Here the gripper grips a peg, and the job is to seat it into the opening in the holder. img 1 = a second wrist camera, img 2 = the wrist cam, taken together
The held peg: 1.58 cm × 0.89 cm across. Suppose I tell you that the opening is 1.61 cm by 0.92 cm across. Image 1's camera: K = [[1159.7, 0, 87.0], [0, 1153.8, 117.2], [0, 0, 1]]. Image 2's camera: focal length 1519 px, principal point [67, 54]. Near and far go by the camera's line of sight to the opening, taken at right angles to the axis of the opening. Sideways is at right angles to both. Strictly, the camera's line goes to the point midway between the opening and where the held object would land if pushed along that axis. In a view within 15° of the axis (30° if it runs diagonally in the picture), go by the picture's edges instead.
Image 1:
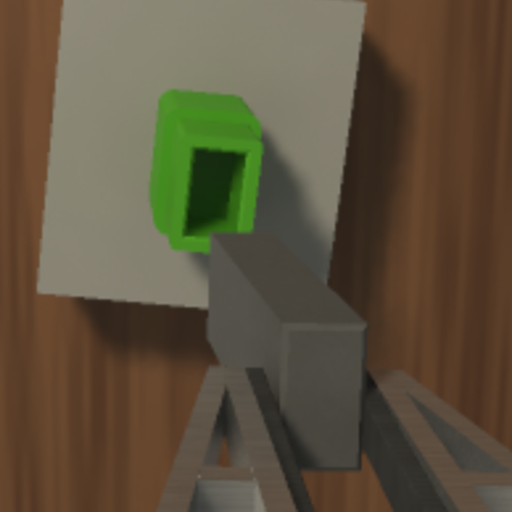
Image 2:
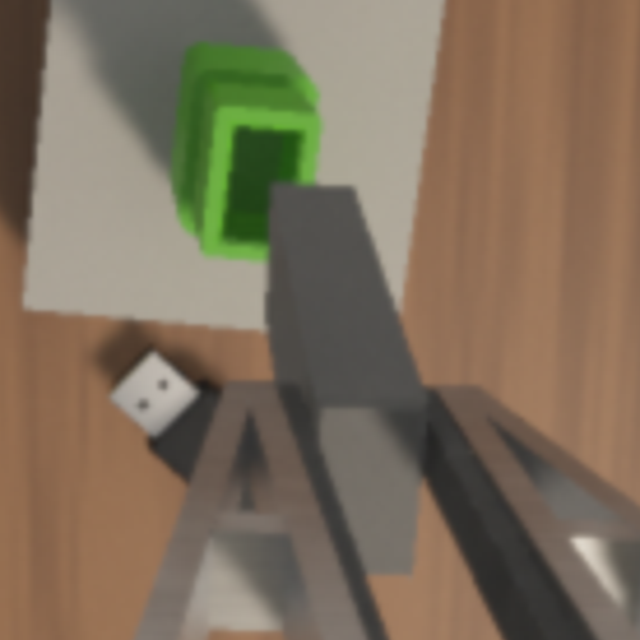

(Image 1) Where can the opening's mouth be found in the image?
[215, 196]

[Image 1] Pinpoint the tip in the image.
[238, 284]

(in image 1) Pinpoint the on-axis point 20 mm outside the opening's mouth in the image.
[228, 227]

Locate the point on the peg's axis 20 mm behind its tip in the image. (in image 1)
[266, 322]

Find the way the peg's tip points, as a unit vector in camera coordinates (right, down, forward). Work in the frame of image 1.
[-0.05, -0.10, 0.99]

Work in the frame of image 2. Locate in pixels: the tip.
[308, 249]

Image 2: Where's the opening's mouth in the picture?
[261, 186]

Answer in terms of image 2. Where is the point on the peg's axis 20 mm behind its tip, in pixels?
[326, 328]

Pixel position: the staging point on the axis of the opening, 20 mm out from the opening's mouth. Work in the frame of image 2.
[280, 230]

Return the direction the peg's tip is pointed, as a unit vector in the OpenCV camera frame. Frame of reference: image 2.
[0.06, -0.27, 0.96]

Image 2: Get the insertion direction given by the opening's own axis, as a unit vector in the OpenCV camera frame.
[0.01, -0.18, 0.98]

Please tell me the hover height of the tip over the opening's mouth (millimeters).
38.2

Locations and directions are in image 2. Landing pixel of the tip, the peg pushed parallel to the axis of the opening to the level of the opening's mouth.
[265, 161]

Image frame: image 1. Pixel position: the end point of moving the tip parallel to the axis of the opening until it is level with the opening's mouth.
[212, 214]

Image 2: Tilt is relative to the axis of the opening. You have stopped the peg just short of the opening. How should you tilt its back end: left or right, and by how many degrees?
Right, 5°

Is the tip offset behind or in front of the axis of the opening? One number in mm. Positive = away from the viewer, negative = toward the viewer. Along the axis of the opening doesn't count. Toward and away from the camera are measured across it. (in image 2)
-2.9

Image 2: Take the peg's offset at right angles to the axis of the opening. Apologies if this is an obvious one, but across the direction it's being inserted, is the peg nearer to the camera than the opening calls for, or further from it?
nearer

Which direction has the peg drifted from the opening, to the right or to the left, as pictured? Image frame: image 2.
It has drifted to the right.

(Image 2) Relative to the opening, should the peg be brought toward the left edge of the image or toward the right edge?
It should be brought toward the left edge.

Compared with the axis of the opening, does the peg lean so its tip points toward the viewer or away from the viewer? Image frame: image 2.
Toward

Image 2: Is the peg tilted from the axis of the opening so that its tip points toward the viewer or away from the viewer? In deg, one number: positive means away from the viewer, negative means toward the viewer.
-3

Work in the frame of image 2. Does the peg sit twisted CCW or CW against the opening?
It sits twisted 4° CCW.

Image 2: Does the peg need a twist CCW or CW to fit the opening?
It needs a 4° twist CW.

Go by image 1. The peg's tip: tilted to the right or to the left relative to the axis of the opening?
Left

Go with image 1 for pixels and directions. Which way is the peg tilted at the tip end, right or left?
Left
